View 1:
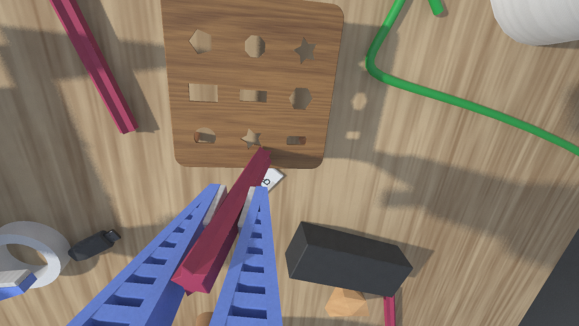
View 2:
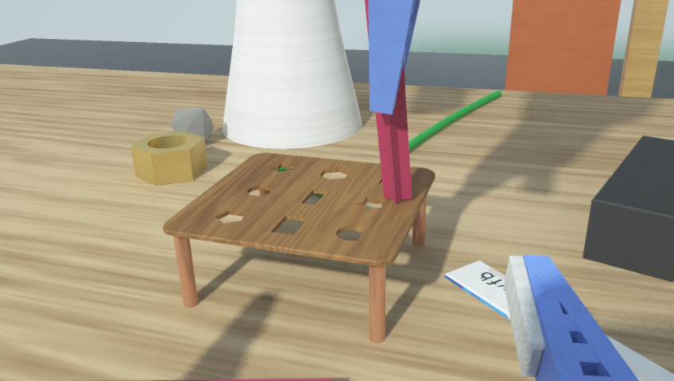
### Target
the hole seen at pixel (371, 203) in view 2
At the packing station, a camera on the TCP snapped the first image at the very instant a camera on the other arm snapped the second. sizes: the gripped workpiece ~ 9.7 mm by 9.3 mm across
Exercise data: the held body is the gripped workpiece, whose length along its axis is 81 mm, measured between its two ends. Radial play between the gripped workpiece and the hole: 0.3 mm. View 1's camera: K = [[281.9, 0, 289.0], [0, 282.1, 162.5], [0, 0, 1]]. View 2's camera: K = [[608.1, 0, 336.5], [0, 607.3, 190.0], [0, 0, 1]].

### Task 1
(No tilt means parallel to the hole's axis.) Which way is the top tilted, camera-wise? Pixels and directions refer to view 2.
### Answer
Toward the camera.
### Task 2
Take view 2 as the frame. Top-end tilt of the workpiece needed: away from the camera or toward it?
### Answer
The top end needs tilting 14.7° away from the camera.
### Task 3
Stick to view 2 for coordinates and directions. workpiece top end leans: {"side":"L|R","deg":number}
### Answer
{"side":"L","deg":4.6}
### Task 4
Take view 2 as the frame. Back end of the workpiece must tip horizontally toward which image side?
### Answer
Right
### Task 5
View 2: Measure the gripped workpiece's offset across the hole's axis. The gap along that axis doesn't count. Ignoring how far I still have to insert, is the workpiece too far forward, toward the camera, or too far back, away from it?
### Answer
It's too far back.
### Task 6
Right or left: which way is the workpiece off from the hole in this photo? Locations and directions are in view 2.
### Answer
It's off to the right.
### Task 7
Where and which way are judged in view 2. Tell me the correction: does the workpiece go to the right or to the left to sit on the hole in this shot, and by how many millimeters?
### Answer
To the left, 9 millimeters
